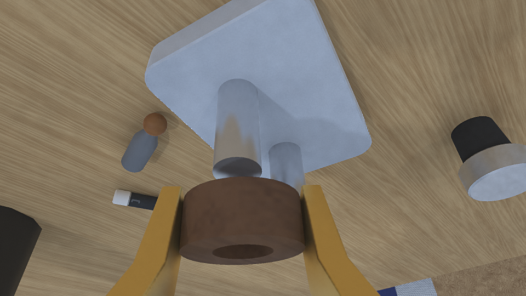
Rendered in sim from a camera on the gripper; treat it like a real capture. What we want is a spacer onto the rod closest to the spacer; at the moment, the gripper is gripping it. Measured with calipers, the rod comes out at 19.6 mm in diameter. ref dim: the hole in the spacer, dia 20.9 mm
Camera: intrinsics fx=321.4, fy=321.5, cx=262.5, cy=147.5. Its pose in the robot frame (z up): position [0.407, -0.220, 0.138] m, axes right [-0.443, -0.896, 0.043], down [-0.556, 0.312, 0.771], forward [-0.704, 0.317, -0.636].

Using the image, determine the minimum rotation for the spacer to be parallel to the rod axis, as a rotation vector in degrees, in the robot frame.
[4, 8, 0]

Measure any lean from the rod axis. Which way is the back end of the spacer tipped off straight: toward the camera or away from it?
The back end is tipped away from the camera.

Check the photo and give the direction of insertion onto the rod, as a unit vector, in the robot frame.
[0.00, 0.00, -1.00]

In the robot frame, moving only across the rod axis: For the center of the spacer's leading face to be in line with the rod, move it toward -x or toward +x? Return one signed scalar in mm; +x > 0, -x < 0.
0.8

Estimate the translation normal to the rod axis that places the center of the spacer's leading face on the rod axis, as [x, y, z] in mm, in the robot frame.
[0.8, 1.8, 0.0]

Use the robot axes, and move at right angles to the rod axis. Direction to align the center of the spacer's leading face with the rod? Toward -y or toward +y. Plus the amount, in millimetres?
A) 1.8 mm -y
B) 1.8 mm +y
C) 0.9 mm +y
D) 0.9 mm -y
B

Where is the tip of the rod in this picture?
[237, 172]

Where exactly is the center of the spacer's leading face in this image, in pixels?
[242, 201]

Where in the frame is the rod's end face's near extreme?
[237, 156]

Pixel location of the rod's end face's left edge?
[212, 172]

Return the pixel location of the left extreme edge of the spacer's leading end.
[184, 202]

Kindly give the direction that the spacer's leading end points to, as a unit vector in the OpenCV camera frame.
[-0.04, -0.86, 0.51]

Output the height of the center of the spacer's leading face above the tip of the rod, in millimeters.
13.3 mm

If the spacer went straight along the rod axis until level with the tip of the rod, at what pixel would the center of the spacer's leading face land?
[242, 171]
